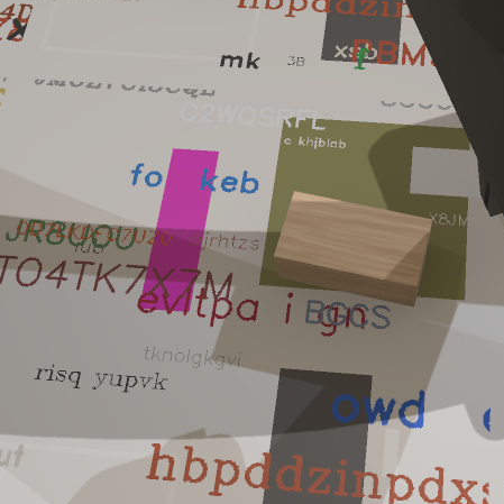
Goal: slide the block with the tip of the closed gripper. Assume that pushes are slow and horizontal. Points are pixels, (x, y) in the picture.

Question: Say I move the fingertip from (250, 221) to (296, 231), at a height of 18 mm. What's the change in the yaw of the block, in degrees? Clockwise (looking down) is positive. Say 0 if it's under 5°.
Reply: 0
